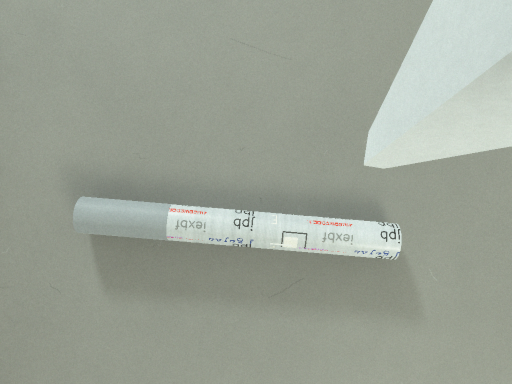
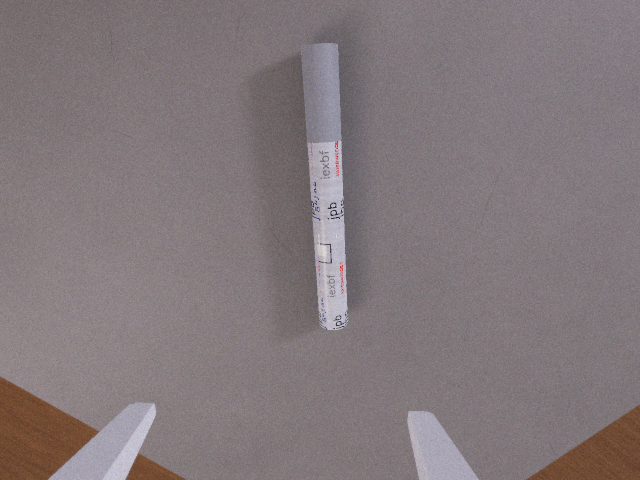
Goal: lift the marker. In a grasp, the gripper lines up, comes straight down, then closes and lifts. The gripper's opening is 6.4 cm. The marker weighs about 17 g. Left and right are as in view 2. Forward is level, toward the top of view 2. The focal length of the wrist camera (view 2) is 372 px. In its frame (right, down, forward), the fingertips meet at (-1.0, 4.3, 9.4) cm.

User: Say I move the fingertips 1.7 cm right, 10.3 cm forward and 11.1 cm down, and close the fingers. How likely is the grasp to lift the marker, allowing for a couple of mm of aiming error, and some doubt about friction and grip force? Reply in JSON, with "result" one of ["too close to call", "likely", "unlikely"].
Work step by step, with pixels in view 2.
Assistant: Open fingertips: (267, 26) and (415, 29)
Their height above the table: 0.5 cm
Way in: clear.
Between the pads: nothing. They close 0.5 cm to the side of it.
Answer: {"result": "unlikely"}
